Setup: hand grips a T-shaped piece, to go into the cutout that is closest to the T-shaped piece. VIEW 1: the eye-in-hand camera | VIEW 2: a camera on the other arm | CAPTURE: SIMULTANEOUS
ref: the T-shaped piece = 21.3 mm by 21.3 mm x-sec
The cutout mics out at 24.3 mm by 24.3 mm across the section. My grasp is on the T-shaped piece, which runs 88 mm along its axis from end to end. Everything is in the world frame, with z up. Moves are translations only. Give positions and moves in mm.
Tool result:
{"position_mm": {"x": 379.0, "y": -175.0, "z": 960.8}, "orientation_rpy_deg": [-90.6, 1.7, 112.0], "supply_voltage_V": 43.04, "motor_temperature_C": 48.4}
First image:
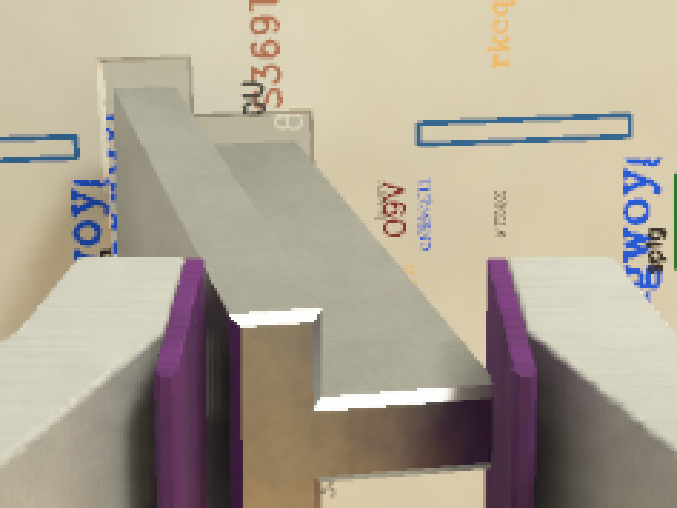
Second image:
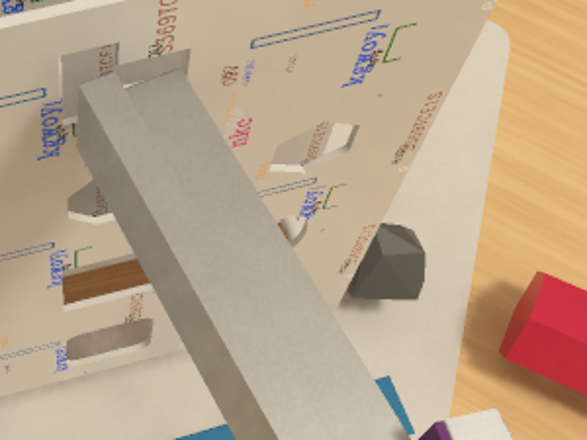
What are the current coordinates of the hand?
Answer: {"x": 379.0, "y": -175.0, "z": 960.8}
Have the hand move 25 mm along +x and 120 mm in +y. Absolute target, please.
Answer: {"x": 404.0, "y": -55.0, "z": 960.8}
